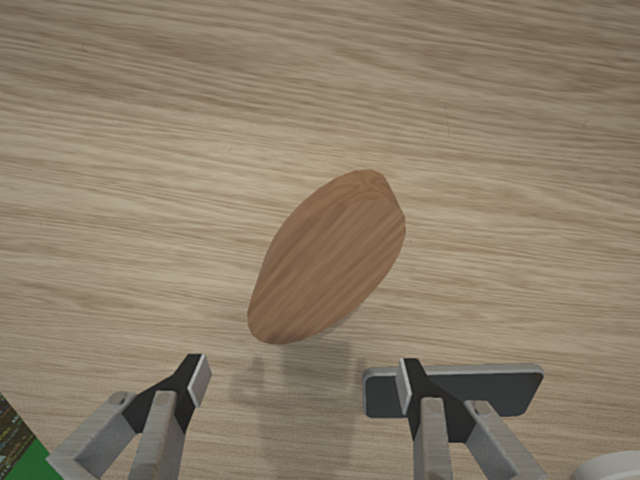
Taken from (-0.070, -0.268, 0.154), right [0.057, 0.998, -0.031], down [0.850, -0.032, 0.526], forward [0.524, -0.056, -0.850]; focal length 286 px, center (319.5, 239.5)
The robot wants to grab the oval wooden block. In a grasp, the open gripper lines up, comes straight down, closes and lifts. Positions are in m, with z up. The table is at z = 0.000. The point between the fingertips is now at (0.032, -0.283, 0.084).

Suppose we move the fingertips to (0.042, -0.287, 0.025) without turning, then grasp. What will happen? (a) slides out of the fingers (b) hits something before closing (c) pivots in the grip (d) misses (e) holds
e

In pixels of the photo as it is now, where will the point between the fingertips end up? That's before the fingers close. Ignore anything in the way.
(306, 286)
